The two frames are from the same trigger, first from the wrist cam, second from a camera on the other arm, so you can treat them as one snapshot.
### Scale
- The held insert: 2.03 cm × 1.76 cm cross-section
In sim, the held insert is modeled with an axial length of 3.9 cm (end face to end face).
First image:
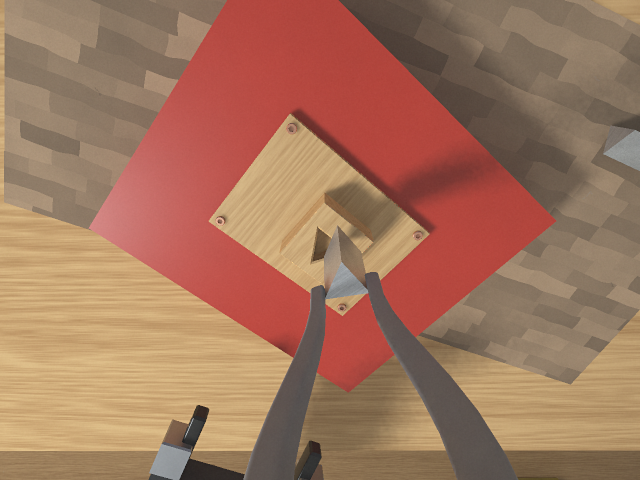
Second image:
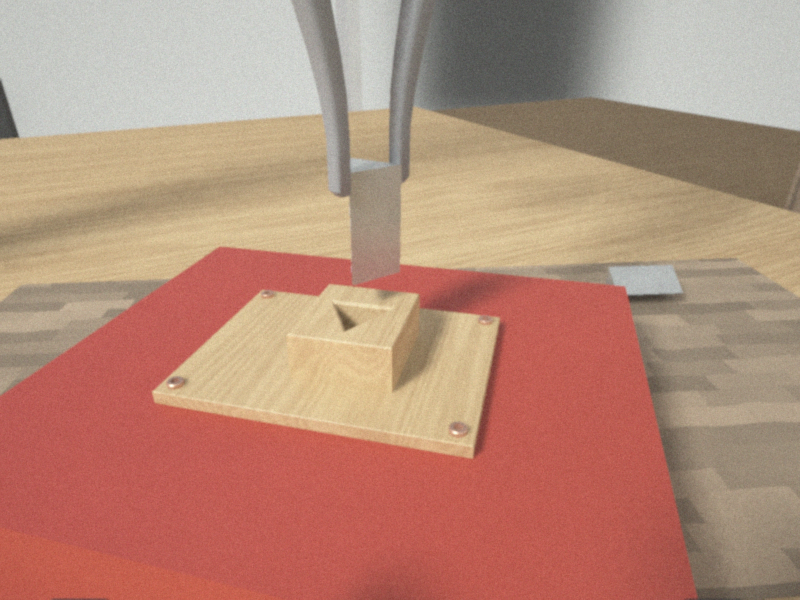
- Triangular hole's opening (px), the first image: (326,247)
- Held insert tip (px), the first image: (340,244)
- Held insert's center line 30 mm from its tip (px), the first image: (344,274)
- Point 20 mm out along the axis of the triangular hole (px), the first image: (326,264)
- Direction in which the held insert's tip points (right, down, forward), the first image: [0.00, -0.43, 0.90]
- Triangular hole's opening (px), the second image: (357,312)
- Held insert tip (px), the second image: (367,272)
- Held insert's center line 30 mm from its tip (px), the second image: (366,192)
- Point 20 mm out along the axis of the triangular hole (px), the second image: (354,260)
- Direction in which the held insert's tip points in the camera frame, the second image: [-0.01, 0.88, 0.48]
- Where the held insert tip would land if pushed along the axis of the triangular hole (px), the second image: (368,300)
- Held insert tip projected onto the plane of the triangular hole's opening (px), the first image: (339,236)

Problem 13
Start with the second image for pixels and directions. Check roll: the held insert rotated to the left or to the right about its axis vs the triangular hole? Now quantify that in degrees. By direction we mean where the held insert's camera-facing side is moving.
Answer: Left, 10.1 degrees

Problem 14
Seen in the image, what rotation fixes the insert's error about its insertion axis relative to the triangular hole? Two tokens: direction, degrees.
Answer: anticlockwise 10.1

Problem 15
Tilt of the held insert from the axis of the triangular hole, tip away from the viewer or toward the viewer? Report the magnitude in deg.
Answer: Away, 0.5 degrees

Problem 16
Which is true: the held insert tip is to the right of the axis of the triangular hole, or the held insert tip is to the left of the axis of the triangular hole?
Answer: Right

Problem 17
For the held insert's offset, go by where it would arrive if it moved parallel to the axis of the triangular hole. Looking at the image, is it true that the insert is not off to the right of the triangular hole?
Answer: No

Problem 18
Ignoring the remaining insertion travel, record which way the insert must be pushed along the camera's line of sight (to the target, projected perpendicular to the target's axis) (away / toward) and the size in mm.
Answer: Toward, 9.6 mm

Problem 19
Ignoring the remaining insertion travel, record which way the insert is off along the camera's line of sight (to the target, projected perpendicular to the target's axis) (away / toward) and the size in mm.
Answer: Away, 9.6 mm

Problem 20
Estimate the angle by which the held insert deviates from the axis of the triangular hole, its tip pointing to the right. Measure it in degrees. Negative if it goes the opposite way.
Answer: -0.8
